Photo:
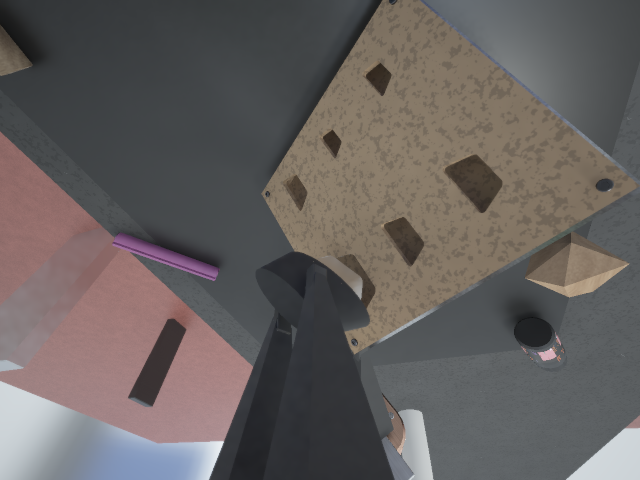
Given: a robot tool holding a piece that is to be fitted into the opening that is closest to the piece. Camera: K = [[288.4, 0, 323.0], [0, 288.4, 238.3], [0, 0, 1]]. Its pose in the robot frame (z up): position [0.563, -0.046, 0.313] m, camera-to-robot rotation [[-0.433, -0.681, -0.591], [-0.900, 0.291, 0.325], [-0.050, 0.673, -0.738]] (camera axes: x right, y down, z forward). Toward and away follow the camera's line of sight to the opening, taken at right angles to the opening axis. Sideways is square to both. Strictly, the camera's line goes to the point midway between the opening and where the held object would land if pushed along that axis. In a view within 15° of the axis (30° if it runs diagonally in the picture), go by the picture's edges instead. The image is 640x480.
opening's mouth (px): (353, 280)
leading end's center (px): (340, 280)
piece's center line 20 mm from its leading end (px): (316, 289)
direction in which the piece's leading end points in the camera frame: [0.63, -0.11, 0.77]
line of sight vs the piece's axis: 39°
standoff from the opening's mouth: 9.9 mm
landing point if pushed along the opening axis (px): (351, 276)
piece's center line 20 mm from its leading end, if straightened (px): (315, 288)
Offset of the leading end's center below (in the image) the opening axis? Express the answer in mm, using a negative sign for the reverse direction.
-2.3
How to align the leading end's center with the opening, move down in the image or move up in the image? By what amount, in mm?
2.3 mm down
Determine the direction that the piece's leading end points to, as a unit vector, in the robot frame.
[-0.65, -0.35, -0.67]
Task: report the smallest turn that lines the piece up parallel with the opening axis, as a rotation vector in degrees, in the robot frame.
[-2, 1, 1]
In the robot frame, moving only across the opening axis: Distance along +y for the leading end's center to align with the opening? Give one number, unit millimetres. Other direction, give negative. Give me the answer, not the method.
-0.7
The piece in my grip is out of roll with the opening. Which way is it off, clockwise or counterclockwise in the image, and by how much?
Counterclockwise, by 22°.
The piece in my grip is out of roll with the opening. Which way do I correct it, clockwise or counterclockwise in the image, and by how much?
Clockwise, by 22°.
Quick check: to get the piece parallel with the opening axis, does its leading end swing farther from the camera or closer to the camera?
closer
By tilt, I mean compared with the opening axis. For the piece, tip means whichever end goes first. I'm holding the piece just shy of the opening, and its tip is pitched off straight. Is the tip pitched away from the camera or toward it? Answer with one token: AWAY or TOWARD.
AWAY
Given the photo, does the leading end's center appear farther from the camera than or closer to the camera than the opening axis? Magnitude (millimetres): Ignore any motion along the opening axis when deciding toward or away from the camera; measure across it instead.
0.6 mm farther
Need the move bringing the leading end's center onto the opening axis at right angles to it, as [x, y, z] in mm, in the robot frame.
[-1.4, -0.7, 1.8]
